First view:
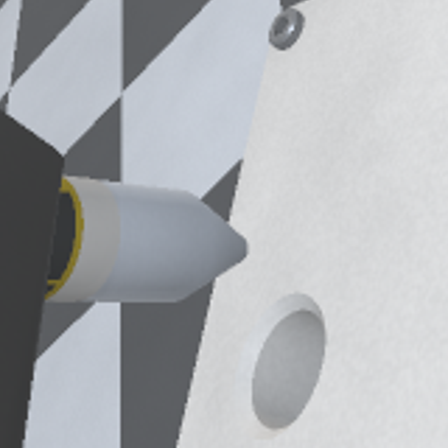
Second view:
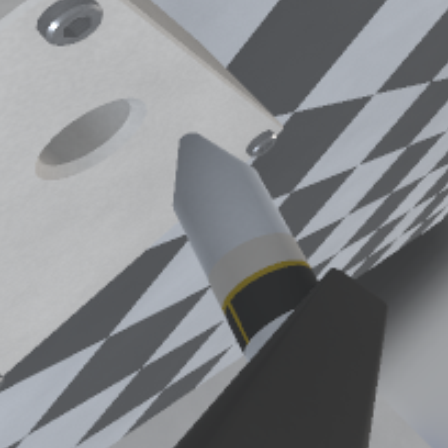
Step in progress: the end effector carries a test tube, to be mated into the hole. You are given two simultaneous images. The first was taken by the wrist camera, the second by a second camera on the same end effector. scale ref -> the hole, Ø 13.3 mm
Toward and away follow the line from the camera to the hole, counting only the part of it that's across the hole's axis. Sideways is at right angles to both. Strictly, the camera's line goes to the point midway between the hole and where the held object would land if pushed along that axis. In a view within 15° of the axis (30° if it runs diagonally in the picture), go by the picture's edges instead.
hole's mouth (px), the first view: [278, 363]
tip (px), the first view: [238, 249]
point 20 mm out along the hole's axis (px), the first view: [139, 306]
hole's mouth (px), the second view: [93, 139]
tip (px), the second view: [189, 139]
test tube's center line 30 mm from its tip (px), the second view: [265, 285]
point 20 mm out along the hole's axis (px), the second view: [189, 237]
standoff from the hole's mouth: 4.0 mm
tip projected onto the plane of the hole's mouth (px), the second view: [172, 122]
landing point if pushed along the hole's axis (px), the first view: [262, 260]
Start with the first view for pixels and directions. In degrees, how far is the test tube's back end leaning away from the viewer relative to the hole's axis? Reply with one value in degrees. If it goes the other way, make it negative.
-17
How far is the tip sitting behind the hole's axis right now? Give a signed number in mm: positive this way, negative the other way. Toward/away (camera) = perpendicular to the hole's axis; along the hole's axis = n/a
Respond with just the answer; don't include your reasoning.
11.7
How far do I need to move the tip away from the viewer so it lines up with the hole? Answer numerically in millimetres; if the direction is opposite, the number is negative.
-11.7
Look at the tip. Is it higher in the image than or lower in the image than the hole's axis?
higher
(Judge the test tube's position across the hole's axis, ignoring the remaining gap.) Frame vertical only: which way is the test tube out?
Toward the top
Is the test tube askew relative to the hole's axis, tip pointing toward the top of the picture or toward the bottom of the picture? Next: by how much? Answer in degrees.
up, 14°
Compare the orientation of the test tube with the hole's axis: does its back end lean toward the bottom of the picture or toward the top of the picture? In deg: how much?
down, 14°
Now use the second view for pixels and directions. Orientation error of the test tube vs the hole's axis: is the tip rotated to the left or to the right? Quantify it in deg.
right, 13°
